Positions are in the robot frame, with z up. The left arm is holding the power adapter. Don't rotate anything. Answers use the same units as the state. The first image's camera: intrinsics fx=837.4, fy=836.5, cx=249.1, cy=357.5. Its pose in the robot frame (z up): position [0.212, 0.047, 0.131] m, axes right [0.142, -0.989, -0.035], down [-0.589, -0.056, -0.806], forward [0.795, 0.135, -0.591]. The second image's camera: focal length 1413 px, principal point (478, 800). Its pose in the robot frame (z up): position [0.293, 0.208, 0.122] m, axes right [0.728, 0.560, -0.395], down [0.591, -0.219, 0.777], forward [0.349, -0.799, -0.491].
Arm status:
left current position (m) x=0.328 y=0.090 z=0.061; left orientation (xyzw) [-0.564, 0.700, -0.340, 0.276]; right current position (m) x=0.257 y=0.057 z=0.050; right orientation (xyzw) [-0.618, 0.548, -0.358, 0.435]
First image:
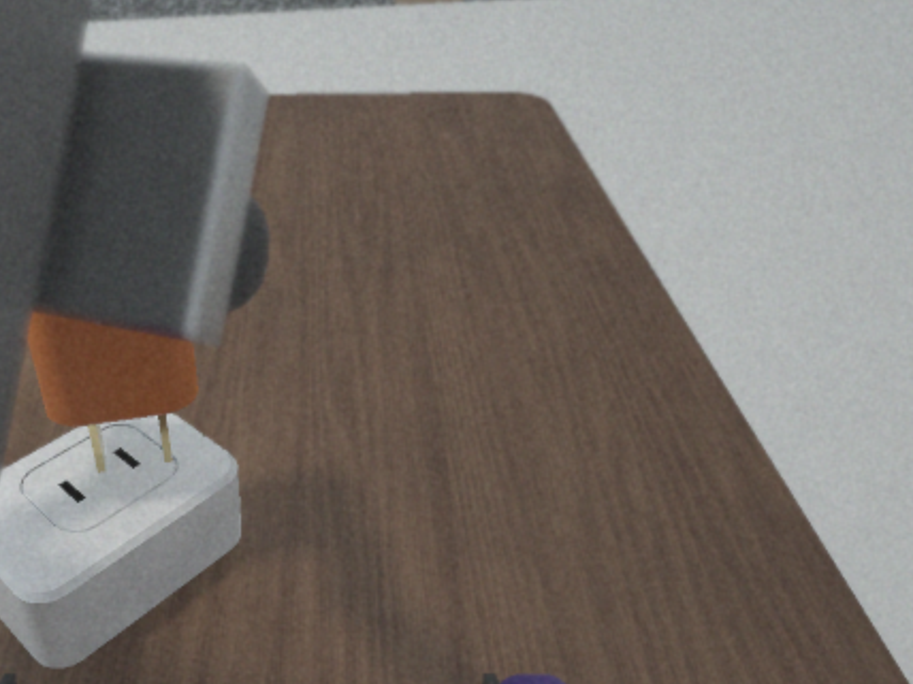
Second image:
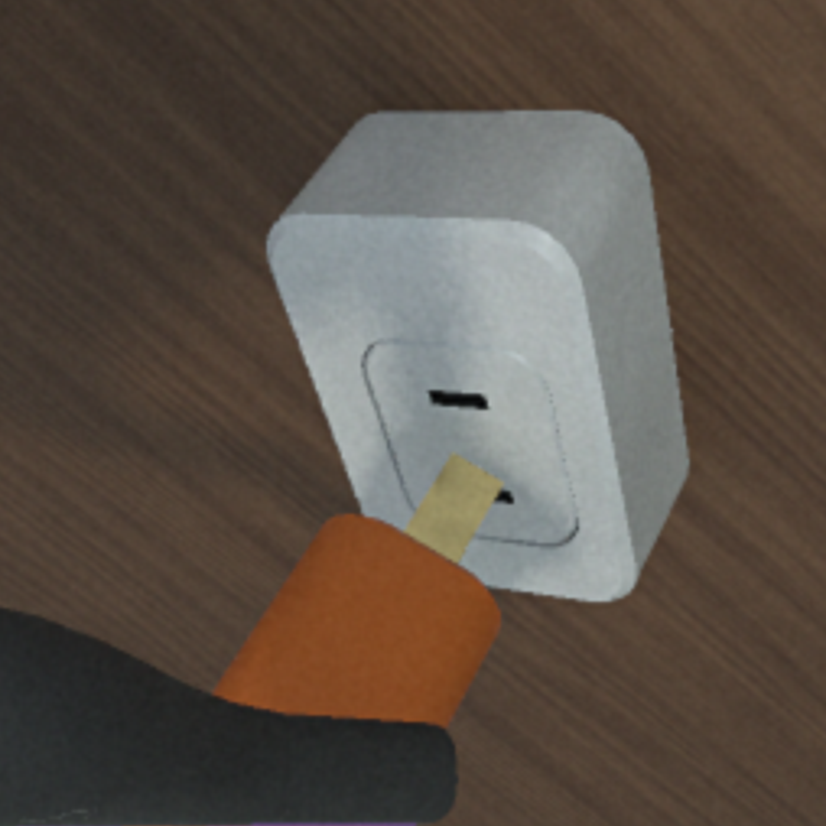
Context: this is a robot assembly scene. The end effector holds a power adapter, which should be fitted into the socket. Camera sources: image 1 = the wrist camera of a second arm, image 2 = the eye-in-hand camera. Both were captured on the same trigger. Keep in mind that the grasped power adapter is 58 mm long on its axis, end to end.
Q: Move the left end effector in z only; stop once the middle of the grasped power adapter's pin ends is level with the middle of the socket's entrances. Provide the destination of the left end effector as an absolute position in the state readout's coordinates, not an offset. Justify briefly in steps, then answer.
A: Now at x=0.328 y=0.090 z=0.061
Move by x=0.000 y=0.000 z=-0.002
x: 0.328 + 0.000 = 0.328
y: 0.090 + 0.000 = 0.090
z: 0.061 - 0.002 = 0.059
Answer: x=0.328 y=0.090 z=0.059
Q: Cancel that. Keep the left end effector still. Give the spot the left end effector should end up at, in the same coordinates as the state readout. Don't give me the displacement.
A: x=0.328 y=0.090 z=0.061
